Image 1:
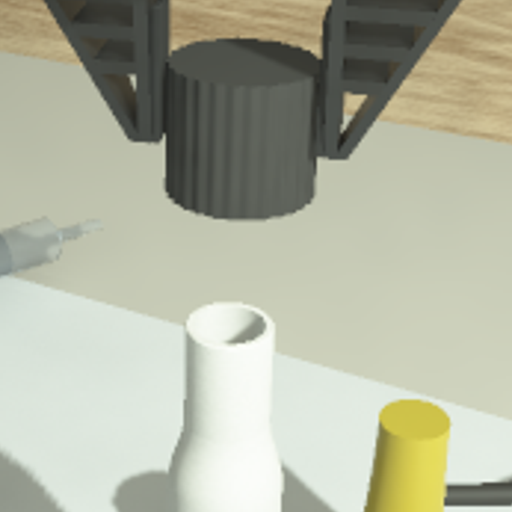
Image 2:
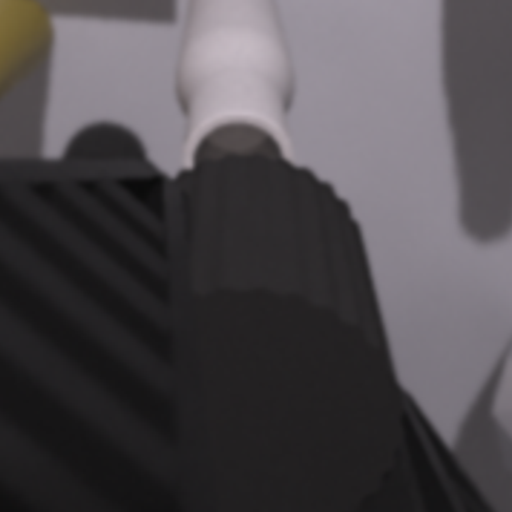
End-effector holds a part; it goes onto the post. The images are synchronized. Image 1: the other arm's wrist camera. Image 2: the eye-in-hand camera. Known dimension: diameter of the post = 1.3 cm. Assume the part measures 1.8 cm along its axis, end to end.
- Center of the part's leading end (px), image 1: (239,189)
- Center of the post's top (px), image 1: (229,324)
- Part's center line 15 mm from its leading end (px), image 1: (243,84)
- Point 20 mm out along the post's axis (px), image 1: (233,200)
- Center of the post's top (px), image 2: (238,165)
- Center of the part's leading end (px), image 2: (247,259)
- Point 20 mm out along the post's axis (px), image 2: (242,262)
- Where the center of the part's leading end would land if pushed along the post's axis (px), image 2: (241,150)
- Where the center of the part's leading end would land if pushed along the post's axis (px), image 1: (235,330)
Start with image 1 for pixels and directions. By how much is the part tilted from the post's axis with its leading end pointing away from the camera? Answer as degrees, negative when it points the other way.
-2.7
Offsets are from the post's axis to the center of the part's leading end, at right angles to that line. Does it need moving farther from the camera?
Yes.
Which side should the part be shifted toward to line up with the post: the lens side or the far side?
the far side
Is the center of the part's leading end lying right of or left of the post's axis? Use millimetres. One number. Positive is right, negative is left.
0.8
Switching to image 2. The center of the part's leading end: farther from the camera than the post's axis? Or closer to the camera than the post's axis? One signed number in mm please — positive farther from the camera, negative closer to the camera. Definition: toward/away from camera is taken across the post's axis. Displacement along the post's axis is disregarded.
-1.8
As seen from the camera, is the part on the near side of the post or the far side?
near
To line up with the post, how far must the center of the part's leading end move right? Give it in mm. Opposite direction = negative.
-0.4
